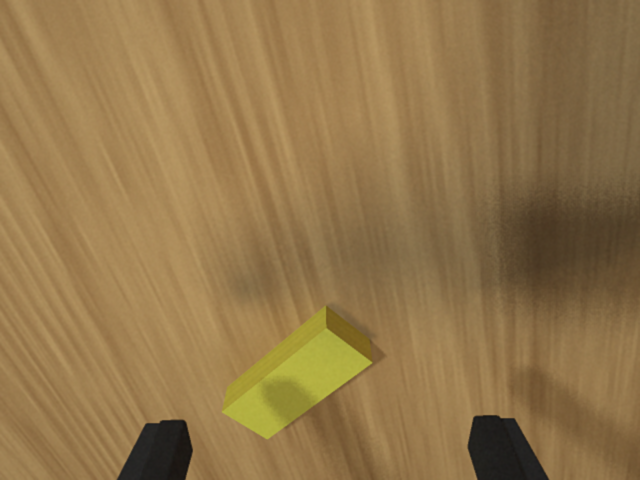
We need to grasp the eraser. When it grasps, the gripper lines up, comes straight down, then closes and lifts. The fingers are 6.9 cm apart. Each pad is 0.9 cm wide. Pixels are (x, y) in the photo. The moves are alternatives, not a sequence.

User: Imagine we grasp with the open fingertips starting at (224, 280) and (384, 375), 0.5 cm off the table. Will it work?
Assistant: Yes

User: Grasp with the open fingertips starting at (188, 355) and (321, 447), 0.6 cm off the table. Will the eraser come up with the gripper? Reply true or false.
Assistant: true

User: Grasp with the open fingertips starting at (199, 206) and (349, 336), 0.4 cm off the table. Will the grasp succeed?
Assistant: No

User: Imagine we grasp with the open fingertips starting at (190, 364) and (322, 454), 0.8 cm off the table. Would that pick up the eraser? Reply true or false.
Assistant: true

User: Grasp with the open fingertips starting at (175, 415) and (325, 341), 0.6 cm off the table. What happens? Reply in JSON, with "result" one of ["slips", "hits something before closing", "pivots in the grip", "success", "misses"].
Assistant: {"result": "hits something before closing"}

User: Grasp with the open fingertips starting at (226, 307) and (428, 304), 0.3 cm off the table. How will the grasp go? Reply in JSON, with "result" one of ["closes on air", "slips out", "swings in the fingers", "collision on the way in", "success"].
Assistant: {"result": "slips out"}

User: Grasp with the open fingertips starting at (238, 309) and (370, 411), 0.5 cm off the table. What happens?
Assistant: It's held firmly, and lifts cleanly.

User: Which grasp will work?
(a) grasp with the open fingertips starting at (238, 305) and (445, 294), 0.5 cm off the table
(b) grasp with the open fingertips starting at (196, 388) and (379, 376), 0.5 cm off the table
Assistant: (b)

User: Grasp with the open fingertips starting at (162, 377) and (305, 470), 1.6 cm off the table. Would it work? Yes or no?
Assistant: No

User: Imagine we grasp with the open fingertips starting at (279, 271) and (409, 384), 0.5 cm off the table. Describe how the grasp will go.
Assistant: It's held firmly, and lifts cleanly.
